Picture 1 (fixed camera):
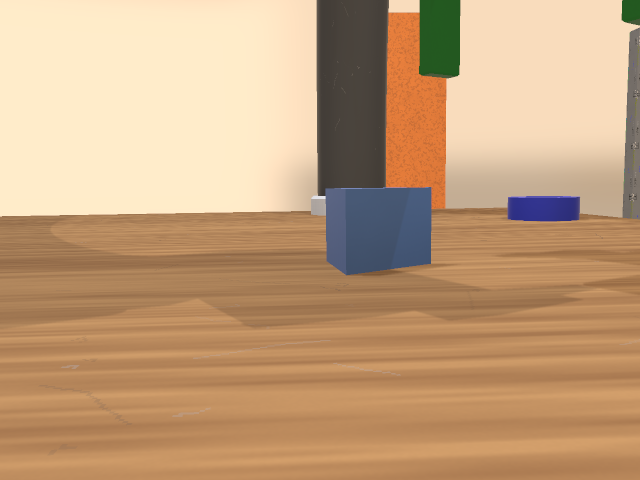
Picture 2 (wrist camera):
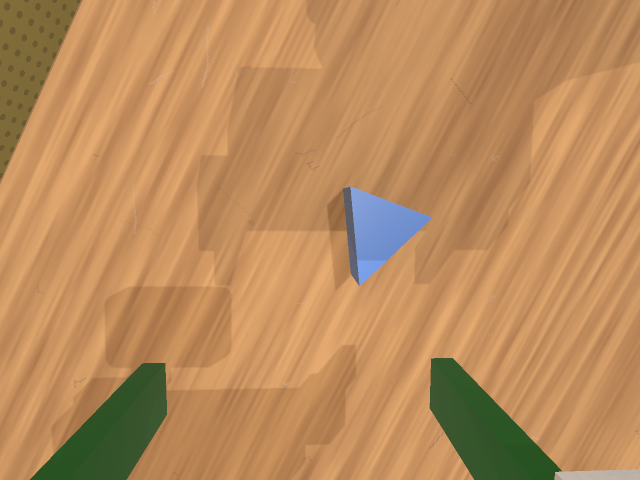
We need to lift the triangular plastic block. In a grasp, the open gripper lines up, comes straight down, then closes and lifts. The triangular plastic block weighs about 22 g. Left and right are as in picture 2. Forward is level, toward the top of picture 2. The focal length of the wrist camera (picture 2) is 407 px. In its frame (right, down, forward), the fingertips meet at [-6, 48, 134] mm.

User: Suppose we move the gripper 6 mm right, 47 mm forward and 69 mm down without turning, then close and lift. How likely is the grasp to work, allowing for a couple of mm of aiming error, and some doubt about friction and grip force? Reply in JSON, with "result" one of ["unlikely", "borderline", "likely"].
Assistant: {"result": "unlikely"}

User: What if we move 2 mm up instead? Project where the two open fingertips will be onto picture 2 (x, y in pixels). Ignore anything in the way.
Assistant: [164, 391] and [431, 385]
